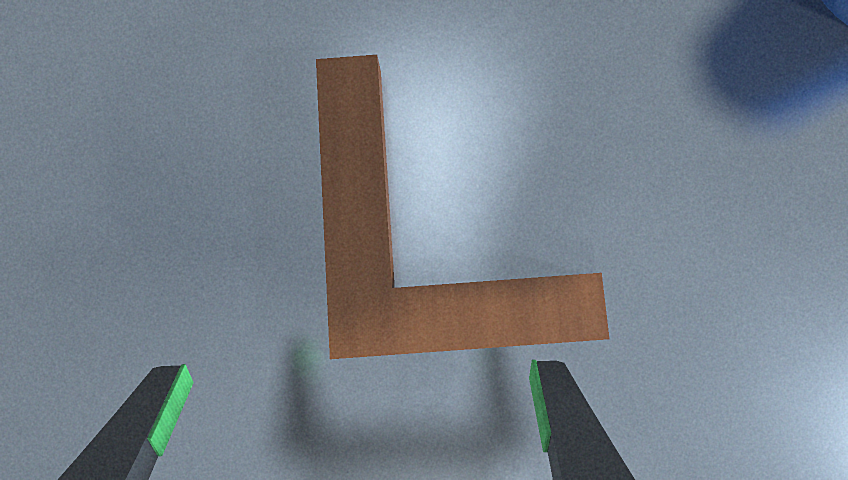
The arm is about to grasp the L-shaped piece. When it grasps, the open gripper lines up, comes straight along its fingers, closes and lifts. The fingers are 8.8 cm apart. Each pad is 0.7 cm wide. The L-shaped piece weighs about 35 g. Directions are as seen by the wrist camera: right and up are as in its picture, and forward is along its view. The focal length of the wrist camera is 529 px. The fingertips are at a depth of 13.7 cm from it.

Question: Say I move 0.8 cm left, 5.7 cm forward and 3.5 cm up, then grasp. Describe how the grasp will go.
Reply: It's held firmly, and lifts cleanly.

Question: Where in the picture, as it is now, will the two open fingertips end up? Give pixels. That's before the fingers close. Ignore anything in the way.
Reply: [237, 238] and [477, 234]

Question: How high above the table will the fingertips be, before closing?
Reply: 0.9 cm

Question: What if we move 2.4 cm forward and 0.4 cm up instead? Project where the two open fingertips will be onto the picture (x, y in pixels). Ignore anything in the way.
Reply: [225, 341] and [513, 337]

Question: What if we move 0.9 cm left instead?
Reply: [157, 373] and [496, 368]

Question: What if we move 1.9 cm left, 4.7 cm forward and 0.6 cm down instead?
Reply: [195, 356] and [448, 352]

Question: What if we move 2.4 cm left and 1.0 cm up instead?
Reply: [99, 334] and [438, 329]

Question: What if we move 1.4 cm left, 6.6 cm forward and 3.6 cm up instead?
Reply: [228, 236] and [458, 232]

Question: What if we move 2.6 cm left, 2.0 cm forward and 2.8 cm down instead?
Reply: [130, 450] and [427, 447]

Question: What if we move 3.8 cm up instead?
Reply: [189, 227] and [530, 221]
